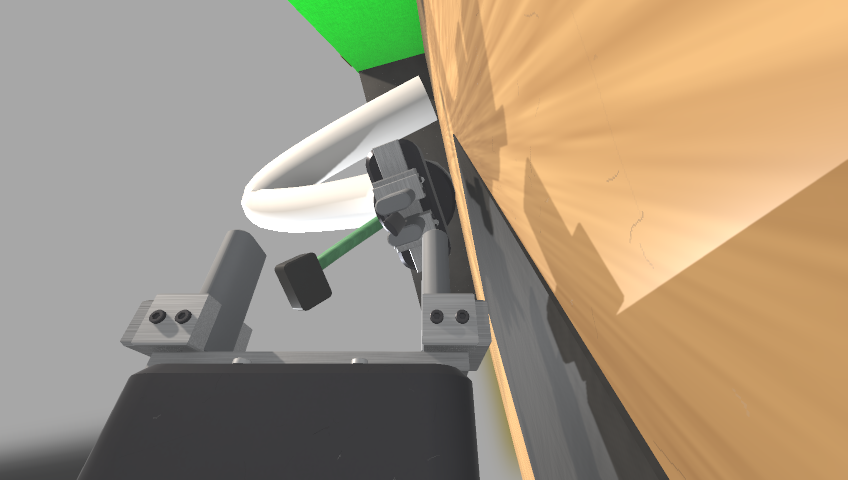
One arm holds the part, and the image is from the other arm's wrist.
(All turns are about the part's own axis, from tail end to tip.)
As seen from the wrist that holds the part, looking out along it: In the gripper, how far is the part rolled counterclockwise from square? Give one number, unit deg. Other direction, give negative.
-22
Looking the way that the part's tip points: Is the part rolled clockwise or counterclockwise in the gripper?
Clockwise
